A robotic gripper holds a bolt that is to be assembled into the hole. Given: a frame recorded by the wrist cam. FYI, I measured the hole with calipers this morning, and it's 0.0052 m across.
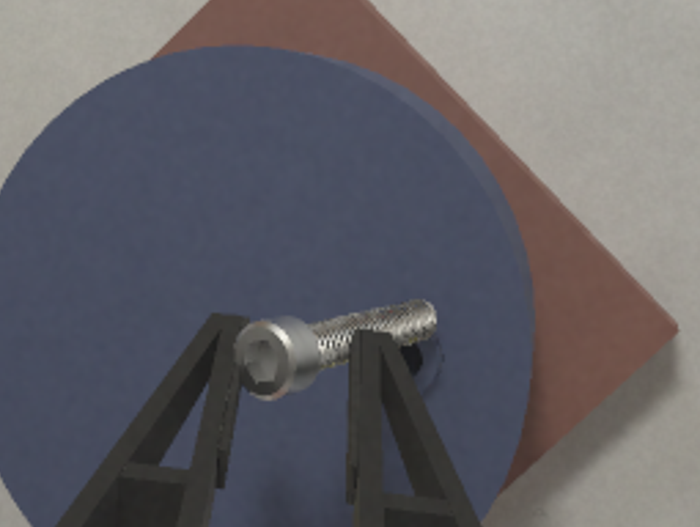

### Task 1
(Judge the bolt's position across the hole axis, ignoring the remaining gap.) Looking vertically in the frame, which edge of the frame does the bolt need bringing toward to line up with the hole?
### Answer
The bottom edge
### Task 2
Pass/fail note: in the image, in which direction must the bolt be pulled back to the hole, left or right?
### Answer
Left
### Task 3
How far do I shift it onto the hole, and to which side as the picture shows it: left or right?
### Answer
2.5 mm to the left
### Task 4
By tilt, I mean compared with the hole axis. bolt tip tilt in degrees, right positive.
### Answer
21.7
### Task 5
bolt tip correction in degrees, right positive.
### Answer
-21.7
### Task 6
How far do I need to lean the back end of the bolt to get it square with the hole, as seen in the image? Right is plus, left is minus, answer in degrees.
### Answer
21.7°
